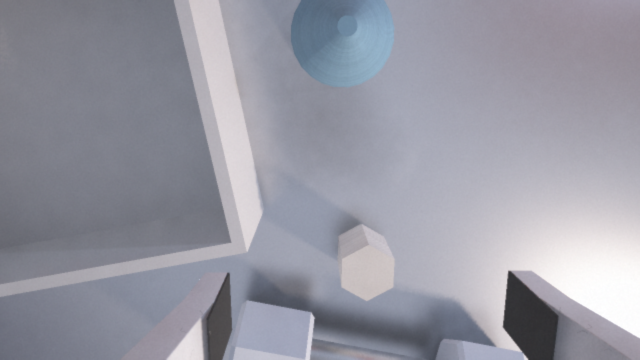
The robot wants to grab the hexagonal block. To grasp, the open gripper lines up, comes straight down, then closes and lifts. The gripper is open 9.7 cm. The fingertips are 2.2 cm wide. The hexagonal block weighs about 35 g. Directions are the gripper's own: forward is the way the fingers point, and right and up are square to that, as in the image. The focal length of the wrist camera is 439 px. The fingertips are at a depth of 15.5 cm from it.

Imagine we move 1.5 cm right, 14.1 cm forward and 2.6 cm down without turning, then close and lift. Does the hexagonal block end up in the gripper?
Yes.

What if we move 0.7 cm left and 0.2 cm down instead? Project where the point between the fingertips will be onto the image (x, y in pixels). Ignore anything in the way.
(348, 306)

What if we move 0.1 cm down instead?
(368, 304)

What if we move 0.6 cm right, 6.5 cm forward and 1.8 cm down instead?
(363, 271)
